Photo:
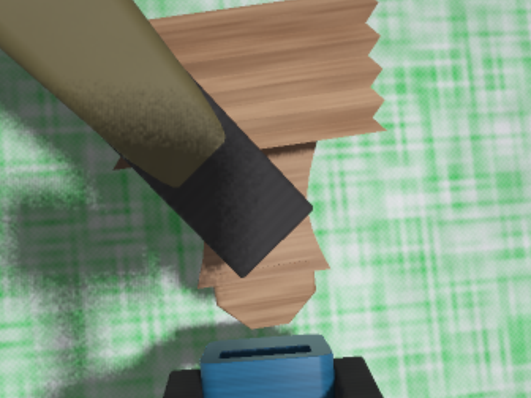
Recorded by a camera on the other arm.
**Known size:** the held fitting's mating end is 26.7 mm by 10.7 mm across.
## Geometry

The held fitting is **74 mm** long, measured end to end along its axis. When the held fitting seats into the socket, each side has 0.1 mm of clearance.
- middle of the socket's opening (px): (265, 351)
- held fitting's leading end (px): (269, 323)
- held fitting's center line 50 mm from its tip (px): (243, 135)
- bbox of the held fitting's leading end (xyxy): [249, 318, 290, 329]
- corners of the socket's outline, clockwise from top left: (220, 351), (309, 344), (312, 352), (218, 358)
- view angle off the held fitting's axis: 72.1°
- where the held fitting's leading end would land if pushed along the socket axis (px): (272, 358)
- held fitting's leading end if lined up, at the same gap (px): (262, 319)
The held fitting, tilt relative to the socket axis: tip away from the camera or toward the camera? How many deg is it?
away, 8.6°
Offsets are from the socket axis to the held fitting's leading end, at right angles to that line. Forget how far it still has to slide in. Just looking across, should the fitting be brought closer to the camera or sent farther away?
farther away
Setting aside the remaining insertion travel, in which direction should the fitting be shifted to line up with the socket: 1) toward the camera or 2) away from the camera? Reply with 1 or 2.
2
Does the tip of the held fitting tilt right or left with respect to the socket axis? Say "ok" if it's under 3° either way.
right
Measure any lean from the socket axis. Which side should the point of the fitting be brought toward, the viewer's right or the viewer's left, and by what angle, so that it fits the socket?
The viewer's left, 3.6°
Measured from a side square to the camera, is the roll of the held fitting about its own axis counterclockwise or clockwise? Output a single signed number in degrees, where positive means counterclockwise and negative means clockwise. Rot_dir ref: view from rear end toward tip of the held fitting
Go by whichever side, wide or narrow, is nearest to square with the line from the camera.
2.3
